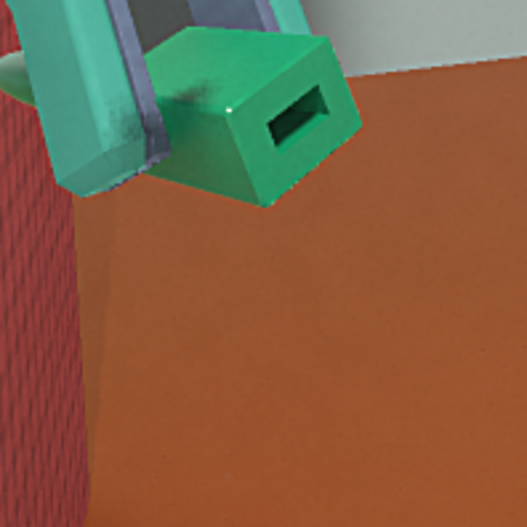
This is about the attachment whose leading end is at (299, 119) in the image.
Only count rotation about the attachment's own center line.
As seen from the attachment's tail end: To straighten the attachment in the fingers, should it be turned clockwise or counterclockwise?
counterclockwise

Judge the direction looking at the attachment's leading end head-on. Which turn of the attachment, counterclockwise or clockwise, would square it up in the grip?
clockwise

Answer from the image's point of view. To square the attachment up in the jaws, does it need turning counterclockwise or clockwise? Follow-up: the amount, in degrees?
clockwise, 18°
